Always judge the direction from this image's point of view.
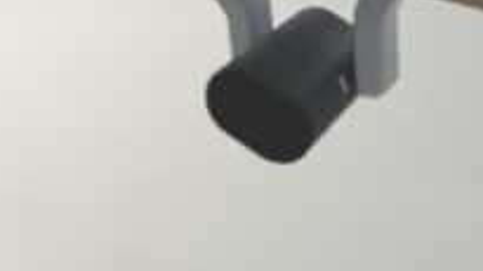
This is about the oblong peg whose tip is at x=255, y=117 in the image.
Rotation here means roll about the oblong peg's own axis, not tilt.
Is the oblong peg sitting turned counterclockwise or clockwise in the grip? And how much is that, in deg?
clockwise, 30.7°
